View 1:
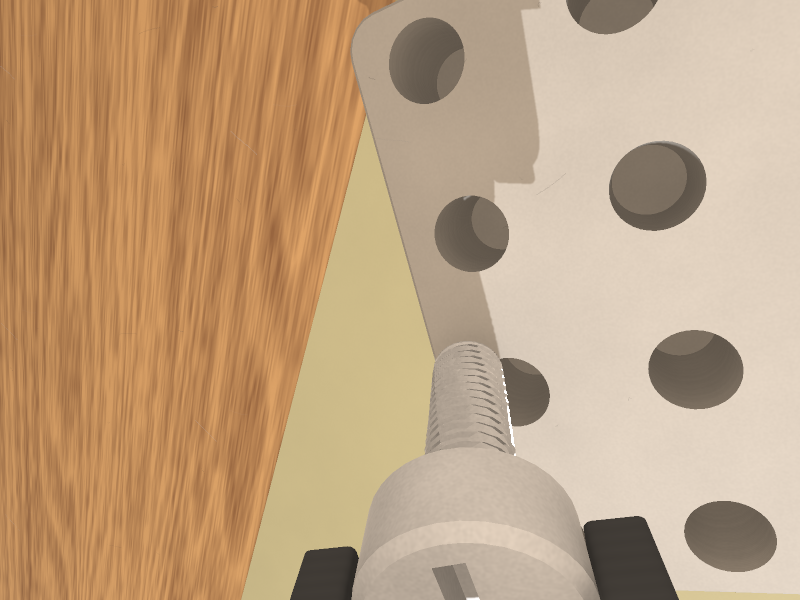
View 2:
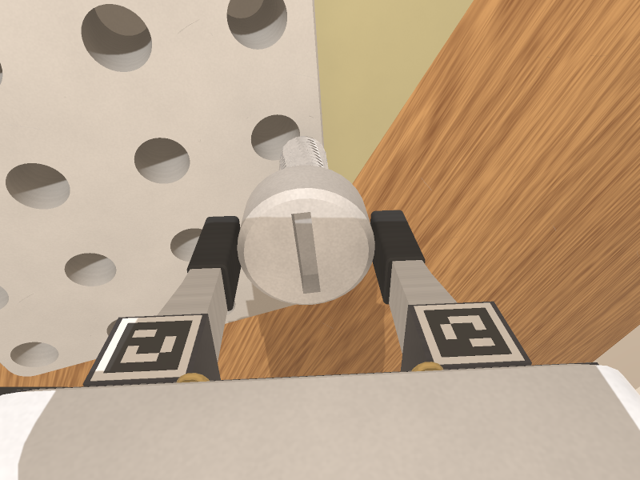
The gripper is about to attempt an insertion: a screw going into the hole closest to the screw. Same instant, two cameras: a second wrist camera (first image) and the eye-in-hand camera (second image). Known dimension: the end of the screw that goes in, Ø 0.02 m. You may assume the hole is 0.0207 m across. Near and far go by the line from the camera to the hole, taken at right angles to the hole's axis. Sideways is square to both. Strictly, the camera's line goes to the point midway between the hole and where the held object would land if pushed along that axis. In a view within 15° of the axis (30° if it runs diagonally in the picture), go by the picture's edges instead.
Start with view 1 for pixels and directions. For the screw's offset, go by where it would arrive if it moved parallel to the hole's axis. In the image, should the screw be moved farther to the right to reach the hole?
Yes
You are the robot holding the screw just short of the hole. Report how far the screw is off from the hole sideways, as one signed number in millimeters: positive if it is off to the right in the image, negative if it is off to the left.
-14 mm
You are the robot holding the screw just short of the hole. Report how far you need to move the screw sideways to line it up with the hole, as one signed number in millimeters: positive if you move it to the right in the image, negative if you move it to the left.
+14 mm
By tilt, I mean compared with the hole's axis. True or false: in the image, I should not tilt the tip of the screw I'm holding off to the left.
True
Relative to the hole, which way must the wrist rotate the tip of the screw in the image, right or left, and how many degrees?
Right, 18 degrees
